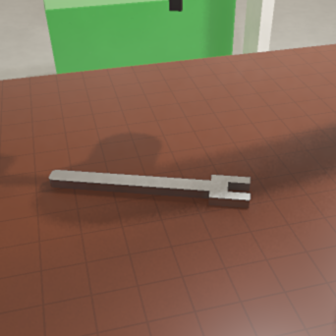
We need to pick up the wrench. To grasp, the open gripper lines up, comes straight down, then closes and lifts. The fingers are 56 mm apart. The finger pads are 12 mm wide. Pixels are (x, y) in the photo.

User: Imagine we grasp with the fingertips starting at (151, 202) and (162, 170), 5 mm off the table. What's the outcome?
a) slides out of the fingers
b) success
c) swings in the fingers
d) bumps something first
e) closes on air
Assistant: b
